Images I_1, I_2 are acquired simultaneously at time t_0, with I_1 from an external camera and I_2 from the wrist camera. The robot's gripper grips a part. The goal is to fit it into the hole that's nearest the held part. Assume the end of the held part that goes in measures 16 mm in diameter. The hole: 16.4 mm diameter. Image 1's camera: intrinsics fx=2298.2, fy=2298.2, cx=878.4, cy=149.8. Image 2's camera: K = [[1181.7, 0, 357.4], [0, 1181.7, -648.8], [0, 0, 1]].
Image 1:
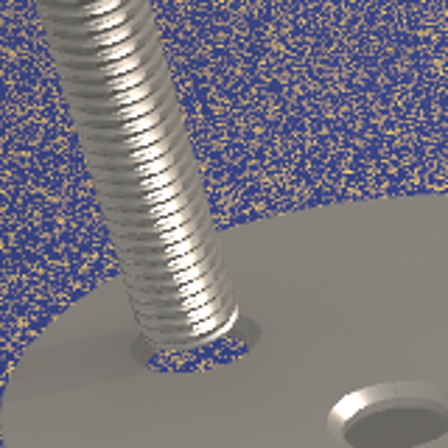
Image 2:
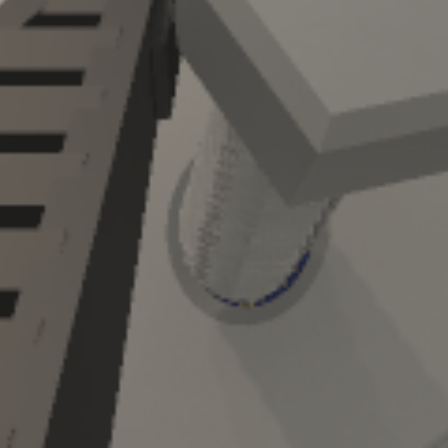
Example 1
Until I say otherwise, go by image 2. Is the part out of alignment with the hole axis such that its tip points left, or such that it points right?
Left

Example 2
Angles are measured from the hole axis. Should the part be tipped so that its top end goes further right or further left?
left

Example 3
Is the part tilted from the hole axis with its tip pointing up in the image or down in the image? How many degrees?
Up, 1°

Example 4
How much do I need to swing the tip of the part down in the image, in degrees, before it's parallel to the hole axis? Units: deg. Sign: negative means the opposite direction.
+1
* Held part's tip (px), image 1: (190, 322)
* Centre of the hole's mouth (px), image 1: (196, 341)
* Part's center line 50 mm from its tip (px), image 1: (109, 57)
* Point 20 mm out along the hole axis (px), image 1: (179, 229)
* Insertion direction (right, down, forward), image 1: [0.01, 0.91, 0.41]
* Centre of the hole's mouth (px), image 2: (249, 220)
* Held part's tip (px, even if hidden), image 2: (243, 222)
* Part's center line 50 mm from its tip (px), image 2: (303, 96)
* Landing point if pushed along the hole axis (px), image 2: (244, 228)
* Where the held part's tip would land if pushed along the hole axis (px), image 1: (193, 339)

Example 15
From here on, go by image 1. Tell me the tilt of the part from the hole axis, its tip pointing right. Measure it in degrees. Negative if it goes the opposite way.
+7

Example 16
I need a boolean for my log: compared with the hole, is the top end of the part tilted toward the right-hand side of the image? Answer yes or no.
no
